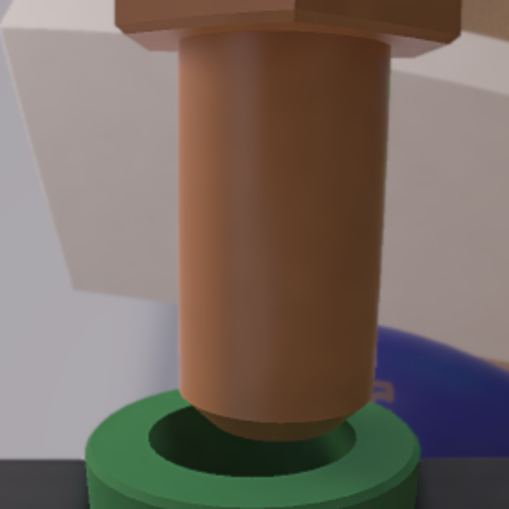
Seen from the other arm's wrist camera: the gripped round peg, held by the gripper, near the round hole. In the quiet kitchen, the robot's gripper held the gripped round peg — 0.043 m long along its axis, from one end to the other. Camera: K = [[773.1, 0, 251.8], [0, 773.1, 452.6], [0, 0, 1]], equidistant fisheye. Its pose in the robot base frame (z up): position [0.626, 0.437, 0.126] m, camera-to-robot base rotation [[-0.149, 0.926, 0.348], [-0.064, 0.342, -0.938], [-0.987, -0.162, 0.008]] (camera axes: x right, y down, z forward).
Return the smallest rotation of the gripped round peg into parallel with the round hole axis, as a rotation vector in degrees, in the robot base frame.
[0, 1, 0]
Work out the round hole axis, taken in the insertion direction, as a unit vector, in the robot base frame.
[0.99, -0.07, -0.15]
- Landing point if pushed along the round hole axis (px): x=275, y=427
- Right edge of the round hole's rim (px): x=355, y=433
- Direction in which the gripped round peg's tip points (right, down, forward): [-0.02, 0.91, 0.41]
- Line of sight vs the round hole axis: 68°
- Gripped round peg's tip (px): x=275, y=415
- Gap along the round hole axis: 0.8 mm
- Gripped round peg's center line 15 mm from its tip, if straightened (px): x=277, y=180
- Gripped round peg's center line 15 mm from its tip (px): x=281, y=180
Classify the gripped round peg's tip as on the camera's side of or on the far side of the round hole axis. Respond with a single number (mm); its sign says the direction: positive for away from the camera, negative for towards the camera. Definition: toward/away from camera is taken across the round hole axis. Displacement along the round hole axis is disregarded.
0.9
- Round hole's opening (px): x=252, y=432
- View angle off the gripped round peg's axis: 69°
